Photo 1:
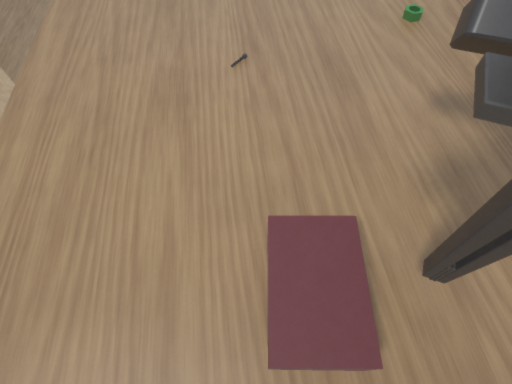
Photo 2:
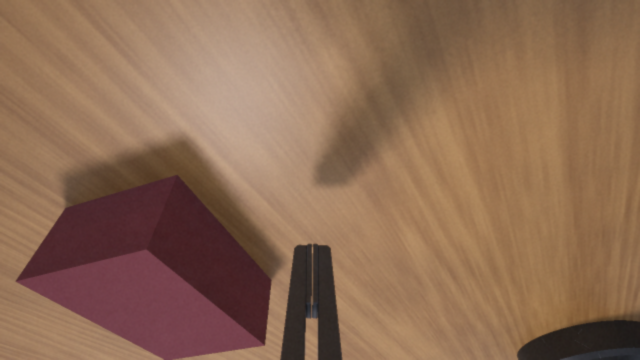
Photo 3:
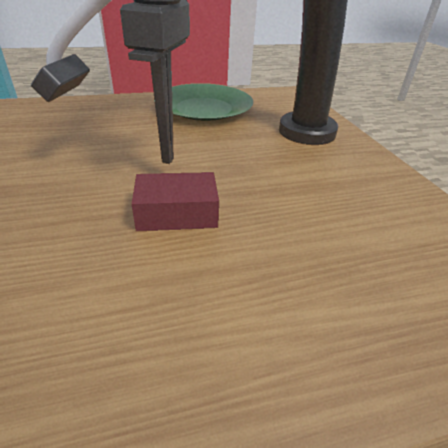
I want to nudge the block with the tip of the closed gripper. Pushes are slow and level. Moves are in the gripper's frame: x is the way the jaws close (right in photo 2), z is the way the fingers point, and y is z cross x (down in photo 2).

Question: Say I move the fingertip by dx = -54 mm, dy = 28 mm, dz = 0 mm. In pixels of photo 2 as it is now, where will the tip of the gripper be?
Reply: [181, 289]

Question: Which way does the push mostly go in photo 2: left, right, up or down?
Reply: left

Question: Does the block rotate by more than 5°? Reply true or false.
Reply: false
